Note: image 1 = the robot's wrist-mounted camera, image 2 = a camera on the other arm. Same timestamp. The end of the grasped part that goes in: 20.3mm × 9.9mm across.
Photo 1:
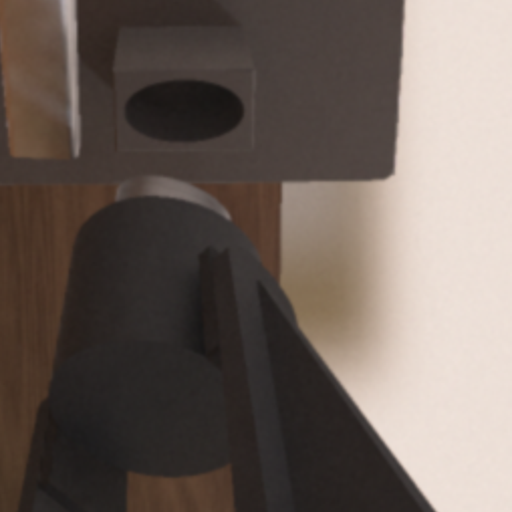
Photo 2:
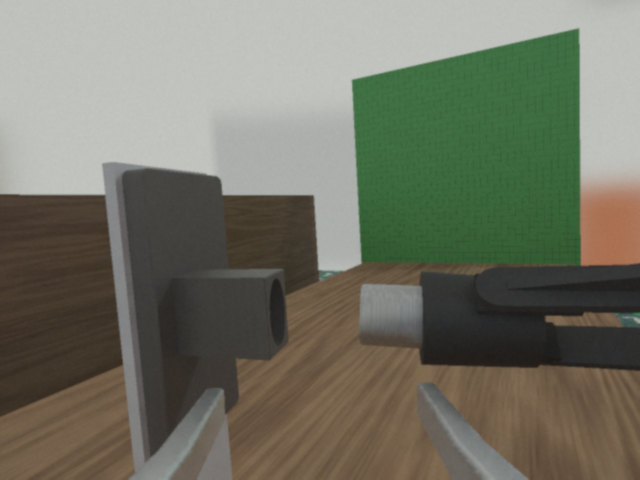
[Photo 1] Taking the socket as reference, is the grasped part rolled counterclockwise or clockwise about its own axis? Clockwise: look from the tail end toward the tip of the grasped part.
clockwise
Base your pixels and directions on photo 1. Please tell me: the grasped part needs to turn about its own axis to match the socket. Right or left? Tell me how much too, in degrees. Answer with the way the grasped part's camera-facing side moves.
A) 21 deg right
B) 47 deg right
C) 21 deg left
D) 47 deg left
C
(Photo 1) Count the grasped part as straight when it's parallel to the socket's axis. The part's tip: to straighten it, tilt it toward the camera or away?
Away, by 6°.
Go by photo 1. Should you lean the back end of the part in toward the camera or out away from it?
toward
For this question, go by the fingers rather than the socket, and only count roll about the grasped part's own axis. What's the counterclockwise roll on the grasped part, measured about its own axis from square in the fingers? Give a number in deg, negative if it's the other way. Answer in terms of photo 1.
26
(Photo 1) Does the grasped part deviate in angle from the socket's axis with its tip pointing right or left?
right
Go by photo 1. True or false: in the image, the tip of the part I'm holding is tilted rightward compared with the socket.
True
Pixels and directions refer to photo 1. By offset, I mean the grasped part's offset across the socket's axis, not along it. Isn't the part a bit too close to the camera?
No
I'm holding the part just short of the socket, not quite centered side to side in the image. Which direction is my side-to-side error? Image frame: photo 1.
Leftward.
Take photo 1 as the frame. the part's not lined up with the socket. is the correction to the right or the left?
to the right
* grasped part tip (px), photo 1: [174, 204]
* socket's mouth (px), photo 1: [184, 111]
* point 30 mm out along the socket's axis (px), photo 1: [187, 169]
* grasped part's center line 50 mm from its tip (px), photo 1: [154, 396]
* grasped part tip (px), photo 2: [360, 313]
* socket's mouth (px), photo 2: [277, 312]
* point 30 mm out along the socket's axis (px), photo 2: [365, 314]
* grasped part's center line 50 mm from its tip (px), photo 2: [520, 321]
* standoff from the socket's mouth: 27 mm
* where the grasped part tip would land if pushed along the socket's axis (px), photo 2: [286, 312]
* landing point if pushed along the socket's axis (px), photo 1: [173, 149]
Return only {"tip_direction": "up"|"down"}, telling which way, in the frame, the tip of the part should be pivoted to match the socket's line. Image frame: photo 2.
{"tip_direction": "down"}
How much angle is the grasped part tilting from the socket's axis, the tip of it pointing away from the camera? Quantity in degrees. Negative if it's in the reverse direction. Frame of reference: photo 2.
-7
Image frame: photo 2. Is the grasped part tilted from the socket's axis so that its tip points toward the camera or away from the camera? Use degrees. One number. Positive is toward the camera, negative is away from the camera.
7
